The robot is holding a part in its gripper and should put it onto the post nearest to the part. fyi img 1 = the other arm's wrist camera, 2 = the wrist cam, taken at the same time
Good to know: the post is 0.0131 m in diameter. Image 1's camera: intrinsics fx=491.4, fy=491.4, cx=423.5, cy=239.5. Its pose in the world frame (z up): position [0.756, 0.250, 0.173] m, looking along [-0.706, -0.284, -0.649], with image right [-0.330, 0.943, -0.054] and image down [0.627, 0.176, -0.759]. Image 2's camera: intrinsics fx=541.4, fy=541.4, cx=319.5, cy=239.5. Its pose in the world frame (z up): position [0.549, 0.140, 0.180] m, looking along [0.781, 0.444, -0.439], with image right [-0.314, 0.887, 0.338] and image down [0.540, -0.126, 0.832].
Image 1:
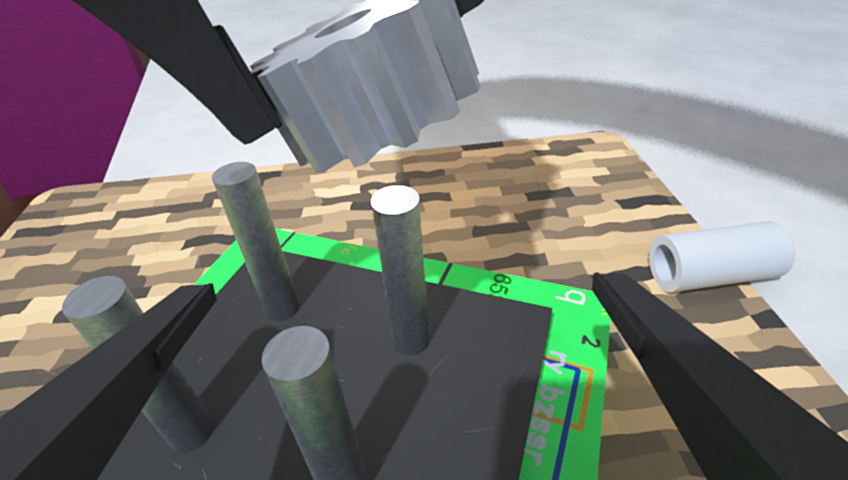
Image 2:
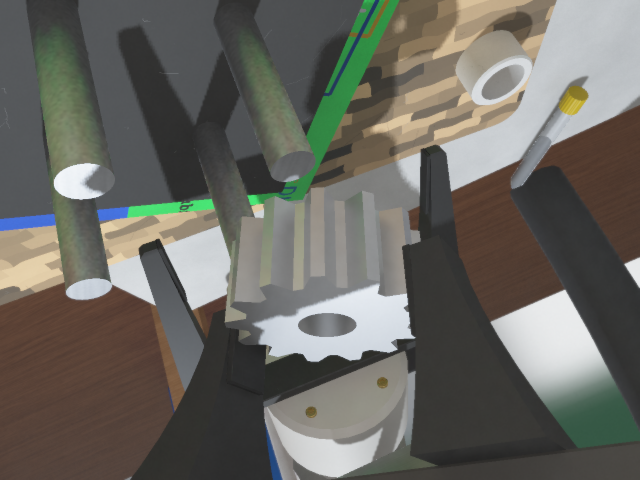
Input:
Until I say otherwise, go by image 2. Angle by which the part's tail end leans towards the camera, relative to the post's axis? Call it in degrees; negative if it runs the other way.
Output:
9
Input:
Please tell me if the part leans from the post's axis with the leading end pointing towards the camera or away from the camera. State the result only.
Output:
Away
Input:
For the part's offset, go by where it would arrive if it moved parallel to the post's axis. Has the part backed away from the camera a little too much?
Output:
Yes
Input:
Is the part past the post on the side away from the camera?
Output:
Yes
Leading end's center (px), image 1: [386, 115]
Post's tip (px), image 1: [395, 199]
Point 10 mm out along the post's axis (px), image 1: [391, 168]
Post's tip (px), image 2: [293, 166]
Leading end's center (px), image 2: [326, 245]
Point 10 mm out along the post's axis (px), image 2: [305, 195]
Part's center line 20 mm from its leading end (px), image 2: [327, 316]
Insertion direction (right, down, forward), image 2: [-0.34, -0.83, 0.44]
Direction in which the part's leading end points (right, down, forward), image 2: [-0.01, -0.84, 0.54]
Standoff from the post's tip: 25.4 mm
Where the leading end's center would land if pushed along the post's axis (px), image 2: [294, 168]
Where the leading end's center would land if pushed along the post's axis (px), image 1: [396, 201]
